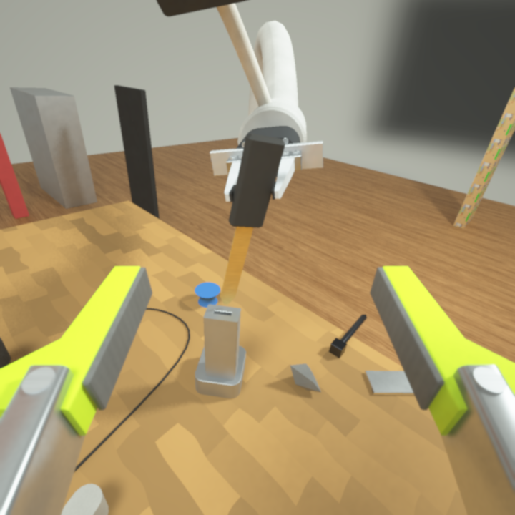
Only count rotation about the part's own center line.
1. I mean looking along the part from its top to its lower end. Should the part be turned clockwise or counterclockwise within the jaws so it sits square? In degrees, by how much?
25 degrees clockwise
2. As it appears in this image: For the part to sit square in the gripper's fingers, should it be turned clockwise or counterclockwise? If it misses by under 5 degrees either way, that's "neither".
clockwise
